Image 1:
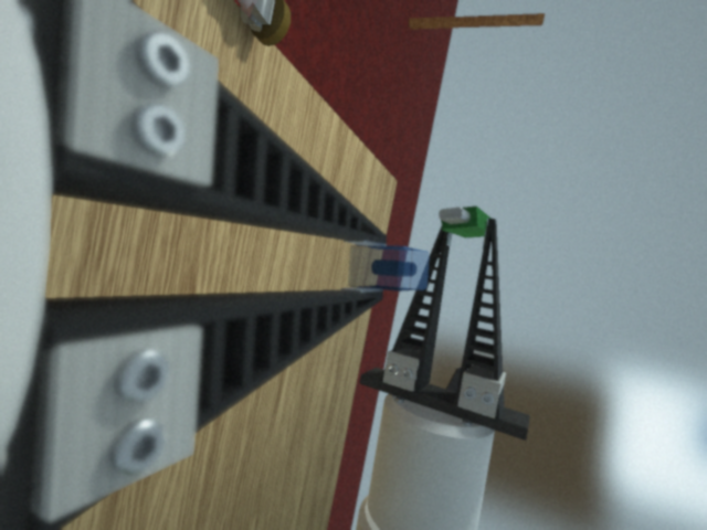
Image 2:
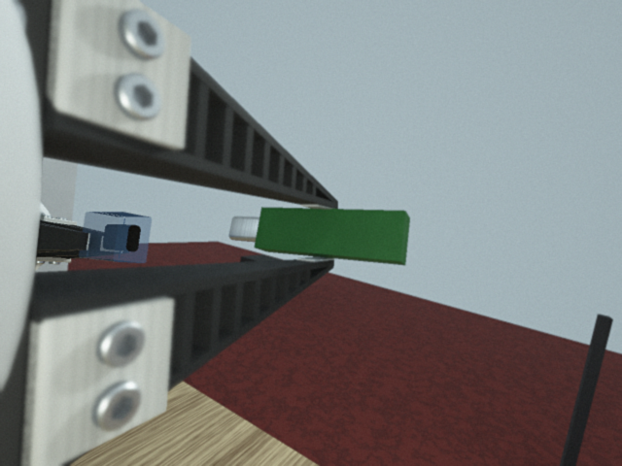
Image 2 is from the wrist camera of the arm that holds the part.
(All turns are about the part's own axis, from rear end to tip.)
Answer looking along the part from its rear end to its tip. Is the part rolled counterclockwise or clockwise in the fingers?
clockwise

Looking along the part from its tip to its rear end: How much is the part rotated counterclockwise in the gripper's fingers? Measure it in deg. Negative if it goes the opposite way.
12

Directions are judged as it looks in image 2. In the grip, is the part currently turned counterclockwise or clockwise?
clockwise

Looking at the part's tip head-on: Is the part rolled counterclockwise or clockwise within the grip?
counterclockwise
